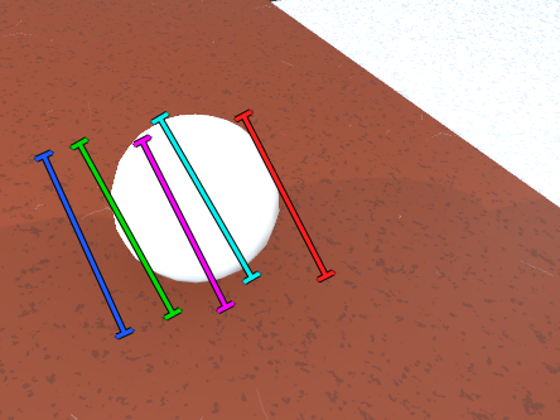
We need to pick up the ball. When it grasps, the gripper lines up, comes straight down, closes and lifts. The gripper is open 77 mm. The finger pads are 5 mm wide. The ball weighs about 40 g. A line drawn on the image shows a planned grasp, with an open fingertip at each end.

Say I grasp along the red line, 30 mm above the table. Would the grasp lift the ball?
No.
